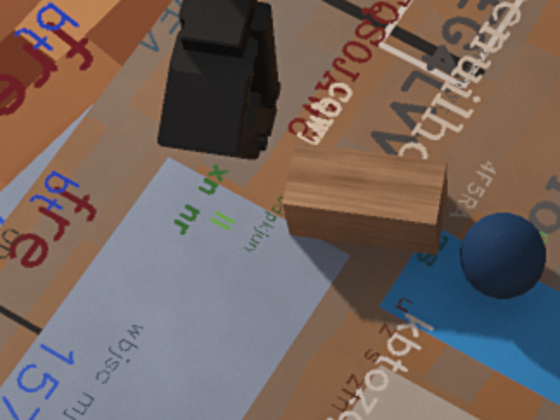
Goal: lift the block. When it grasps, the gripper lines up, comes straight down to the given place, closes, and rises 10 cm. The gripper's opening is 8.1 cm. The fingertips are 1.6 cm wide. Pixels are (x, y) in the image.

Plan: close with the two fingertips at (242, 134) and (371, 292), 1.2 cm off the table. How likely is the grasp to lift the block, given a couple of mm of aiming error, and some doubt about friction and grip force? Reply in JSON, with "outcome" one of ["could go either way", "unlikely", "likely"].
{"outcome": "unlikely"}
